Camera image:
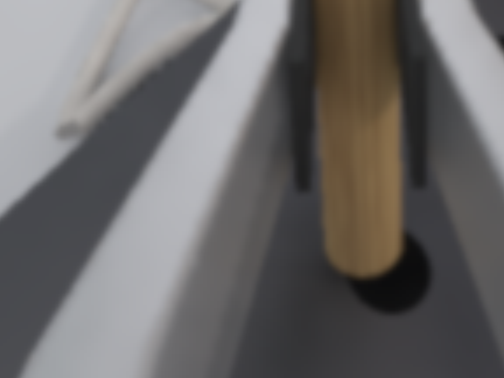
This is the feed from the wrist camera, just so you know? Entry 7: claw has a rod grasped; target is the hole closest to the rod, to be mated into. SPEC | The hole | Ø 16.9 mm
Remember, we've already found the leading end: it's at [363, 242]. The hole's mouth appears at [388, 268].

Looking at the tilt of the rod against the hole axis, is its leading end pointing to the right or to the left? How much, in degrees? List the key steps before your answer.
Leading end at [363, 242]
50 mm back along its center line: [355, 21]
If it were straight, that would be at [392, 64]
The difference has a component of 45.3 px to the left
At about 5.77 px/mm, that's 45.3 / 5.77 = 7.9 mm
Its upper end leans asin(7.9 / 50) = 9° that way, so its leading end points to the right
=> 9° right

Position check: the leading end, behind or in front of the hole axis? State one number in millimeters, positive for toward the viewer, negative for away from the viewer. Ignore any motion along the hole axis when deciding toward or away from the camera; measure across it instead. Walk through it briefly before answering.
Leading end at [363, 242], hole at [388, 268]
Gap along the axis ≈ 1.9 mm
Pushed straight in, it lands at [362, 247]
Its miss has a component of 13.2 px away from the viewer
Scale that way ≈ 5.1 px/mm
Offset = 13.2 / 5.1 = 2.6 mm
=> -2.6

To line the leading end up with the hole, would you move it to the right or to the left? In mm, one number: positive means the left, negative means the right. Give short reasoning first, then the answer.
Leading end at [363, 242], hole at [388, 268]
Gap along the axis ≈ 1.9 mm
Pushed straight in, it lands at [362, 247]
Its miss has a component of 29.5 px to the left
Scale that way ≈ 5.15 px/mm
Offset = 29.5 / 5.15 = 5.7 mm
=> -5.7

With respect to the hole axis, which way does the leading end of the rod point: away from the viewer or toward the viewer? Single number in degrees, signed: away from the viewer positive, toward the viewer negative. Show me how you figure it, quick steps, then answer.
If it were straight, the rod would be seen about 32° from end-on
It's seen about 43° from end-on
Its upper end leans 43 - 32 = 11° away from the viewer, so its leading end points toward the viewer
=> -11
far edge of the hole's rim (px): [395, 226]
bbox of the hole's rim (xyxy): [345, 225, 431, 314]
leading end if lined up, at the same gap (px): [389, 262]
